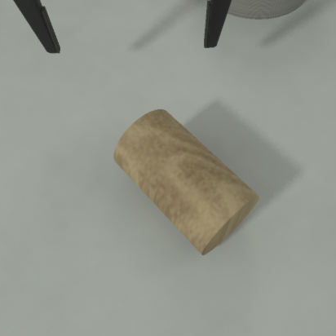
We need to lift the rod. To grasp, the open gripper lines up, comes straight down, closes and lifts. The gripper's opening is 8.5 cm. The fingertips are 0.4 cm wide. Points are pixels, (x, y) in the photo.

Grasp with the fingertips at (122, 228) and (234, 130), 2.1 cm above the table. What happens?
It's held firmly, and lifts cleanly.
